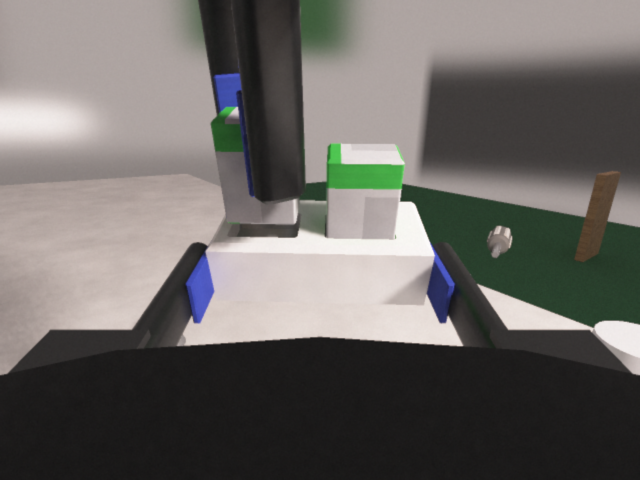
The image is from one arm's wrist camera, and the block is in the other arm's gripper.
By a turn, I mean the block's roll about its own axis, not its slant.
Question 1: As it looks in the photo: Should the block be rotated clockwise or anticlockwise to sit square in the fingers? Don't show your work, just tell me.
anticlockwise
